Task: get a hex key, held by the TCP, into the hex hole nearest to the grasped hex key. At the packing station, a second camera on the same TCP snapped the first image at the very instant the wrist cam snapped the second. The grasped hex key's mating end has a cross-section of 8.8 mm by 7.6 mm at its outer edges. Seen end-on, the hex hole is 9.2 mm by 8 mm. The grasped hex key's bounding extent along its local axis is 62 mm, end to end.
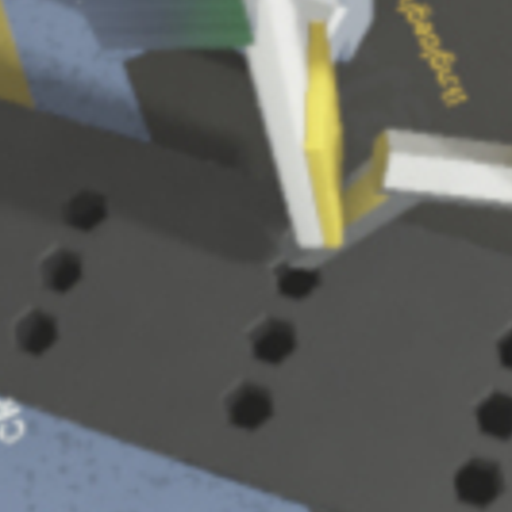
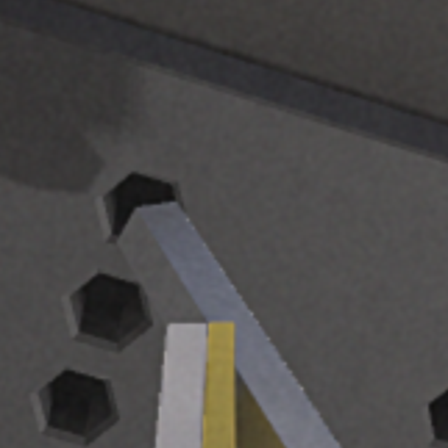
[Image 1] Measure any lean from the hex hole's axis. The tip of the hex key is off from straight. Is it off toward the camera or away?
away
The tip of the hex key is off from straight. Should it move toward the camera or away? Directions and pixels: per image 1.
toward
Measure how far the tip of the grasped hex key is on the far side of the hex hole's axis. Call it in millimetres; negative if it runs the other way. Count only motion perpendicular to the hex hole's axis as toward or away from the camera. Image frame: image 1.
1.2
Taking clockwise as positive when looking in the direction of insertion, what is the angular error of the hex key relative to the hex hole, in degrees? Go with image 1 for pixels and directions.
-19°
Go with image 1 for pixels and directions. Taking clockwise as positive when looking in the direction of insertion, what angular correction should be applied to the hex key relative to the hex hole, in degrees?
19°
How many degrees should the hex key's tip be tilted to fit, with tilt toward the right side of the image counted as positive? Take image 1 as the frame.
17°
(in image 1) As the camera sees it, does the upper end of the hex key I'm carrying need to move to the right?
No
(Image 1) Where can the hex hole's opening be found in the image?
(294, 275)
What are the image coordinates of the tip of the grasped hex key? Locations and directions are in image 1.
(301, 247)
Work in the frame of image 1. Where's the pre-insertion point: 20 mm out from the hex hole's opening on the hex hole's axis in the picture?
(283, 240)
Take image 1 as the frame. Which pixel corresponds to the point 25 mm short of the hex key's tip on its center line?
(341, 217)
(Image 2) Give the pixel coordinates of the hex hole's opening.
(141, 211)
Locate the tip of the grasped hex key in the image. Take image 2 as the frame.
(155, 233)
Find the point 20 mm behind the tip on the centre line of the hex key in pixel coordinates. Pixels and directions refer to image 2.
(215, 329)
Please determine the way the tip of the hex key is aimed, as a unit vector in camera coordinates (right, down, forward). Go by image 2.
[-0.34, -0.45, 0.83]
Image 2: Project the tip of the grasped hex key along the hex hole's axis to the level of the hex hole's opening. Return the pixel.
(159, 196)
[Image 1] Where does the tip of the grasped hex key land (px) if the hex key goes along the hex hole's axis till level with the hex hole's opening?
(306, 265)
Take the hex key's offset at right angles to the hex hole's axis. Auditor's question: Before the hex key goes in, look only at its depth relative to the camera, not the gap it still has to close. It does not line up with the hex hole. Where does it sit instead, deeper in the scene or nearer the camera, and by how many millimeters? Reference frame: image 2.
Nearer the camera, 2.1 mm
